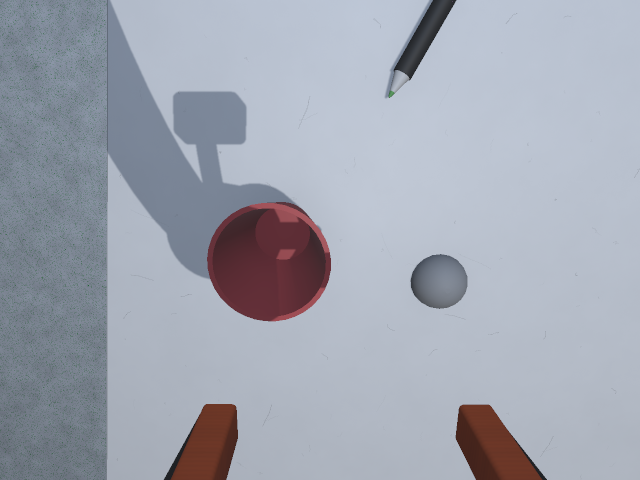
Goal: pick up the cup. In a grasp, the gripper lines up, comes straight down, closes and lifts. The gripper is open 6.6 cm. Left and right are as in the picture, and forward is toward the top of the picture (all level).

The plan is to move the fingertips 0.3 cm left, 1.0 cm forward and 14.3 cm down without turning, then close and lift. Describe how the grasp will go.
It's held firmly, and lifts cleanly.
